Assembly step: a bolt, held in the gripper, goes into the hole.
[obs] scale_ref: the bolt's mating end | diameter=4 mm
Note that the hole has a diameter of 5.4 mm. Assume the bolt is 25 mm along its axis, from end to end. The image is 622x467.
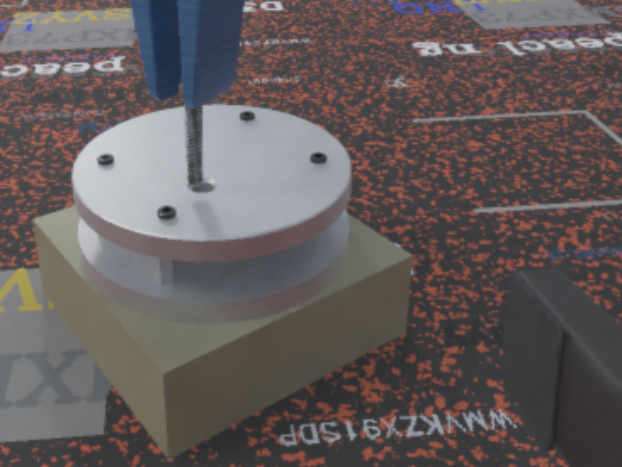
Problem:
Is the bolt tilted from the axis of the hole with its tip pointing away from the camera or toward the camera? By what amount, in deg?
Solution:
away, 5°
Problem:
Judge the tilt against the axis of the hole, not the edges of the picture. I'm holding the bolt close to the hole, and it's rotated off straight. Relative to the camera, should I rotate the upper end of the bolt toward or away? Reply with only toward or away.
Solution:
away
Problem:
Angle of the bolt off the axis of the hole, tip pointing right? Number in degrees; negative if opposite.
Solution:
-2
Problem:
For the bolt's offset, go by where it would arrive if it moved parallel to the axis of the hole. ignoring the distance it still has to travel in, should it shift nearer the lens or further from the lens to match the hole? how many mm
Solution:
further from the lens, 2.7 mm
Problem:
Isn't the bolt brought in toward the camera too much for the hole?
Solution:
Yes
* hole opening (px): (202, 185)
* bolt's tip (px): (193, 181)
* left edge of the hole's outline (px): (190, 185)
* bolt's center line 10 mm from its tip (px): (193, 143)
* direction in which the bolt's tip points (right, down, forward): [-0.01, 0.88, 0.48]
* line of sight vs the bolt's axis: 56°
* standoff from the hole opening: 0.25 cm
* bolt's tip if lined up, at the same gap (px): (202, 175)
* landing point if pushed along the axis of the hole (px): (194, 191)
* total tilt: 5°
